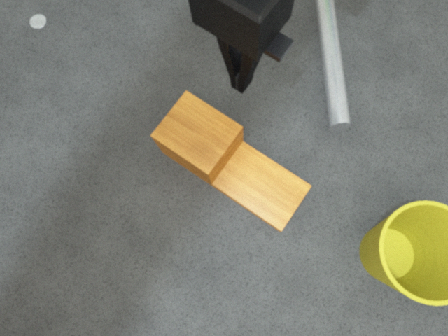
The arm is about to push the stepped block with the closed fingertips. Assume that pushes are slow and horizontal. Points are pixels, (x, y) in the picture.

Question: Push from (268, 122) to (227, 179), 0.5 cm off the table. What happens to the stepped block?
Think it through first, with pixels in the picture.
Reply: In the picture, it goes mostly down.
The center of mass is at (214, 151). Projected to the push's height, it's at (215, 155).
The push's line passes right of the center of mass.
Pushing down, right of the center of mass, turns it clockwise.
Answer: It slides, and turns clockwise by about 35° (seen from above).
